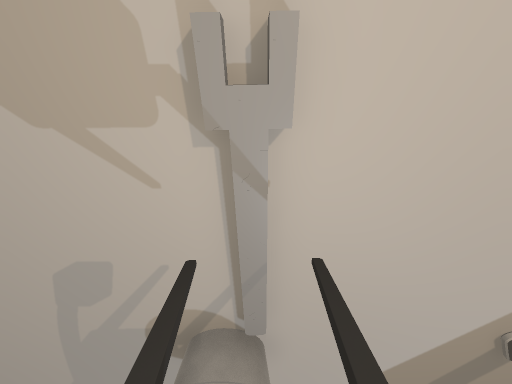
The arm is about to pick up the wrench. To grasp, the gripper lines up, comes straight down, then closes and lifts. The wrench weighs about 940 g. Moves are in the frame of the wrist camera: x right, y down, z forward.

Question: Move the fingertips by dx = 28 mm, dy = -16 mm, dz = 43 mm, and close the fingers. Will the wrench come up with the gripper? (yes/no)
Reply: no

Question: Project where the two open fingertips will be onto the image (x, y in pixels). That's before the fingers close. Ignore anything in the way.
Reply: [242, 227] and [329, 225]
